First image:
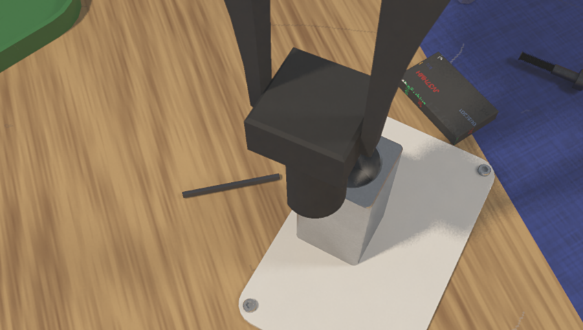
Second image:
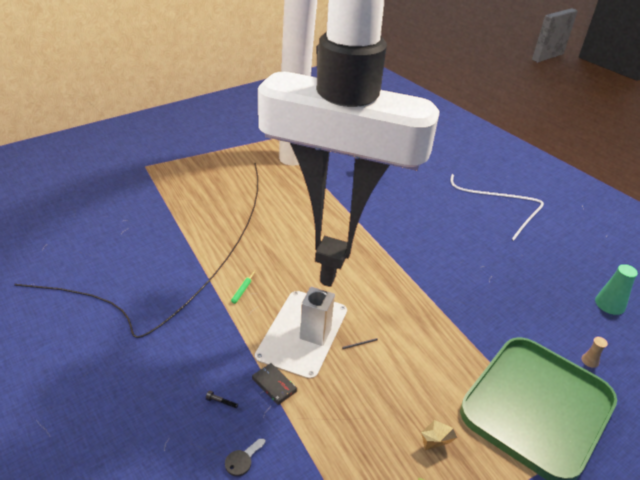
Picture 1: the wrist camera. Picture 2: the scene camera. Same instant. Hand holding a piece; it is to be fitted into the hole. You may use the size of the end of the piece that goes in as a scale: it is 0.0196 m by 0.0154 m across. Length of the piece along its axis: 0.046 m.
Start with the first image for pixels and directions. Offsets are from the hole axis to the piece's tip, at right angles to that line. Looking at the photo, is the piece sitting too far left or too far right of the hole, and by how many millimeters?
Too far left, 10.3 mm
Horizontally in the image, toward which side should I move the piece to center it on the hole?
The right.
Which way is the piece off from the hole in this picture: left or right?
left
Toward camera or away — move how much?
17.9 mm away from the camera.
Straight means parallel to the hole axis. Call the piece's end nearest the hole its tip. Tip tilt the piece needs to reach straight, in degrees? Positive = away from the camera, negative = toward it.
+2.8°
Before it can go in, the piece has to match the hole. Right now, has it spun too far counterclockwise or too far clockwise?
counterclockwise
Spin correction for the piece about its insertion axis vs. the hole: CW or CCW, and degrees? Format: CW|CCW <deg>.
CW 2.0
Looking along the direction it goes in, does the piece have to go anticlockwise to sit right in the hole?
No
